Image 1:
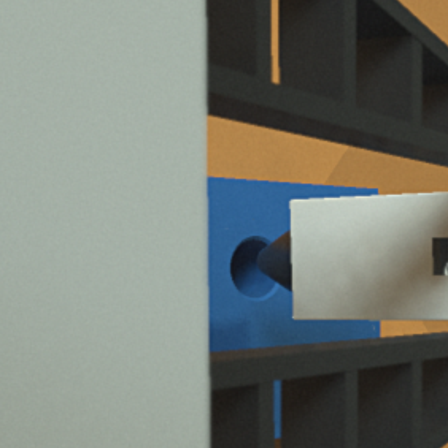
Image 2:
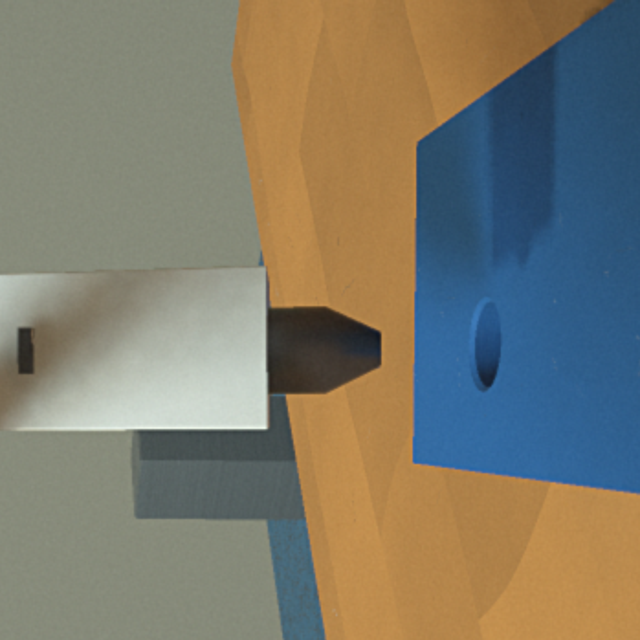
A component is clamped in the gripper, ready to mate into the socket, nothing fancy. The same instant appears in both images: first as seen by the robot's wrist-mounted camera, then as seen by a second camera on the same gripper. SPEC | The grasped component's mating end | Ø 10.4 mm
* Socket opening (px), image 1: (257, 268)
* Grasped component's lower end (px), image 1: (265, 261)
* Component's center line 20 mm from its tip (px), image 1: (366, 259)
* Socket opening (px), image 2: (484, 344)
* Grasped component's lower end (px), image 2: (380, 349)
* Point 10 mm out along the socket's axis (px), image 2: (402, 344)
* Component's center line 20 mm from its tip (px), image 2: (206, 352)
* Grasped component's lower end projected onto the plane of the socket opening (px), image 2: (515, 349)
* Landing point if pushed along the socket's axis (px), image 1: (206, 262)
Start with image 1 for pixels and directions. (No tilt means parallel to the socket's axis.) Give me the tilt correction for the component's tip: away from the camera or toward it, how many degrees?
Away from the camera, 11.0°
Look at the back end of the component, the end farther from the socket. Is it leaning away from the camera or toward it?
Away
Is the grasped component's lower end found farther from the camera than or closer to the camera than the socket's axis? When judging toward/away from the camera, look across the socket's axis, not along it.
Closer
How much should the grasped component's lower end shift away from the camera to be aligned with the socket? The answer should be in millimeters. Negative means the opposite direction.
10.5
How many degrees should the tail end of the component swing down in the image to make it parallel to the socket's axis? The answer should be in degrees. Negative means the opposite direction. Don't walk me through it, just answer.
0.6
